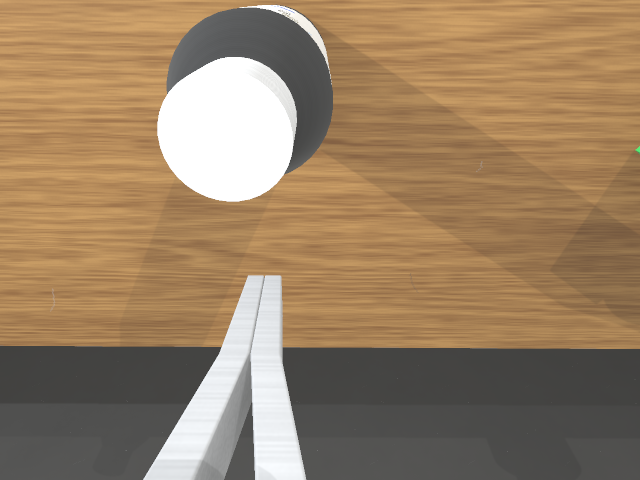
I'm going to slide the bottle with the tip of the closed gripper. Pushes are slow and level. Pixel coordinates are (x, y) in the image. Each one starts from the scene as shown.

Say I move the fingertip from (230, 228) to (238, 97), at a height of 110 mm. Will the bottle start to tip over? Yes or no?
Yes

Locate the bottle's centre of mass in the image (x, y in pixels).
(263, 82)

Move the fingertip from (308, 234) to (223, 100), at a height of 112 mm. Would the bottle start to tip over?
Yes.
